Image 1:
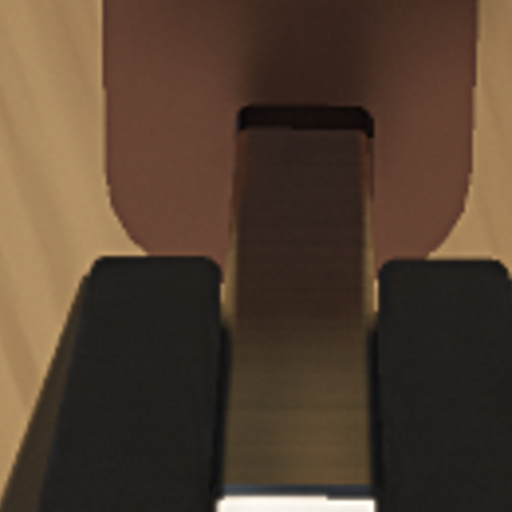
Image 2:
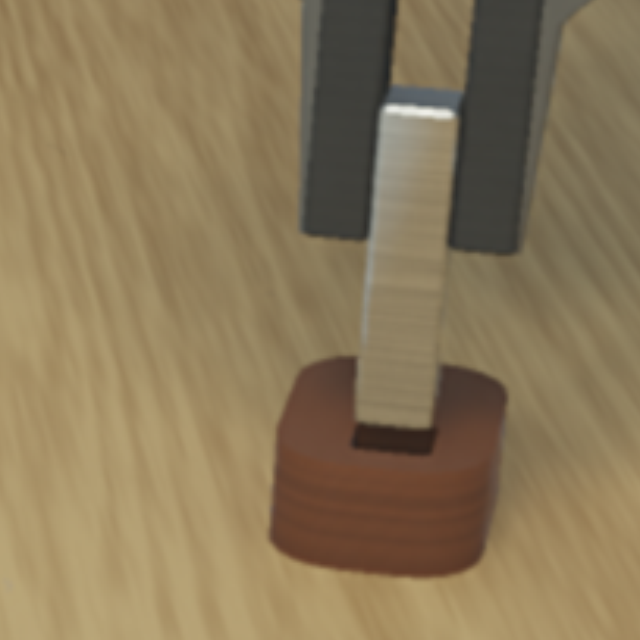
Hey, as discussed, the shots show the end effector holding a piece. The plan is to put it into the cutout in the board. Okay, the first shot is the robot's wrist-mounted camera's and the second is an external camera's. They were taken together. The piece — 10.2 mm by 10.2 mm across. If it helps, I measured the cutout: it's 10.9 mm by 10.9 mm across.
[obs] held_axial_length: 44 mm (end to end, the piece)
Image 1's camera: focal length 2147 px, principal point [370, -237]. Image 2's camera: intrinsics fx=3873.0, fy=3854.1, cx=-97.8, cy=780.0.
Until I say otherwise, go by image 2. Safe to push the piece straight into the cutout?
Yes. It's lined up and straight, so guide it straight in.
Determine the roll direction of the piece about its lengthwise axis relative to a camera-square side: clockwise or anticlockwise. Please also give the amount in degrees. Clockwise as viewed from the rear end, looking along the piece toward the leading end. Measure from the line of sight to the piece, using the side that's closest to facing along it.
clockwise, 5°
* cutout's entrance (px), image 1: [303, 166]
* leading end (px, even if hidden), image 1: [301, 184]
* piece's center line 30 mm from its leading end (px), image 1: [297, 421]
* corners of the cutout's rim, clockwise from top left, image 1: [235, 104], [374, 105], [370, 227], [234, 226]
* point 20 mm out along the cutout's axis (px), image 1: [301, 309]
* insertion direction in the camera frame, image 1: [-0.02, -0.32, 0.95]
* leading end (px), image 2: [395, 414]
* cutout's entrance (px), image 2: [394, 437]
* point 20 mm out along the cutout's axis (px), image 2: [407, 296]
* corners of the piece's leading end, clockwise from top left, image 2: [365, 398], [433, 405], [425, 431], [357, 423]
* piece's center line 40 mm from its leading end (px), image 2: [421, 125]
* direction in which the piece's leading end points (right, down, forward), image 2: [-0.02, 0.88, 0.47]
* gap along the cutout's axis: 3 mm
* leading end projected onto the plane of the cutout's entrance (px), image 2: [393, 436]
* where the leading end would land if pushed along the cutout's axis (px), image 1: [301, 163]
